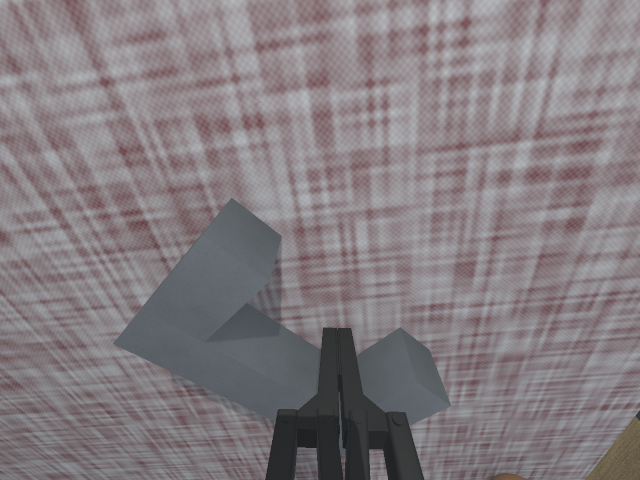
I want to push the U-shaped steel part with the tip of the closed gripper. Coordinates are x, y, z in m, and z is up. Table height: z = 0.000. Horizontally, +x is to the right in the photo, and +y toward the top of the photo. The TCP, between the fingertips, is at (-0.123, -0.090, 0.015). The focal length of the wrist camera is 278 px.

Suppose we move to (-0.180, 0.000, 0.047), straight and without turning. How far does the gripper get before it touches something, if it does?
About 0.051 m

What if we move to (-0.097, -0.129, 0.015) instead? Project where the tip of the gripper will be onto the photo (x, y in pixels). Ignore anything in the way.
(376, 382)

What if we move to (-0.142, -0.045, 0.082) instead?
(276, 427)
